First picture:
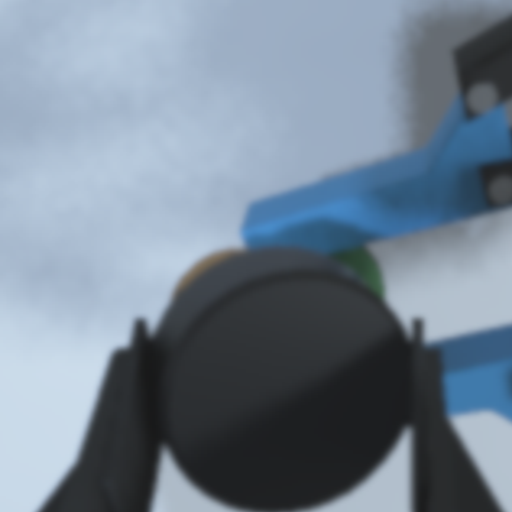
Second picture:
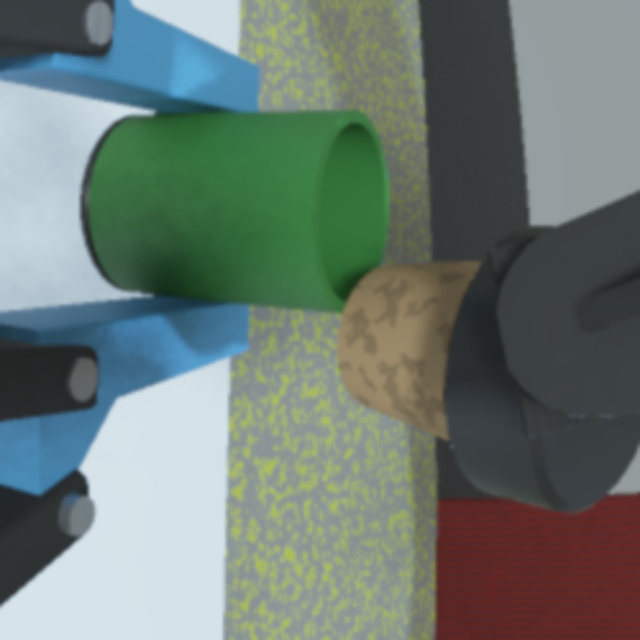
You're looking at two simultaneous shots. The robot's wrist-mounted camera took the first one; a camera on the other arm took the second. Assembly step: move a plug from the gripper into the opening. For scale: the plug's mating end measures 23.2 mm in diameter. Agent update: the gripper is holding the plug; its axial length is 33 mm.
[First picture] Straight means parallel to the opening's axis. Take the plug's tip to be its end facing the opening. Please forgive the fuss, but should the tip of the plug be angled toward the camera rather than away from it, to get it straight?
Yes
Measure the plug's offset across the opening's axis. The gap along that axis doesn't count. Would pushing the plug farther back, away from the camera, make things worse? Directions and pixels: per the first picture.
No
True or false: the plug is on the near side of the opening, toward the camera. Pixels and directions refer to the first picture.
True
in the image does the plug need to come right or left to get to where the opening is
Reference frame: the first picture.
right
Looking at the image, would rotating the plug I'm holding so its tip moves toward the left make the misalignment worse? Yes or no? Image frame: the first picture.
Yes
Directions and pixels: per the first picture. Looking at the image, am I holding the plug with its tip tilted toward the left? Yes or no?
Yes
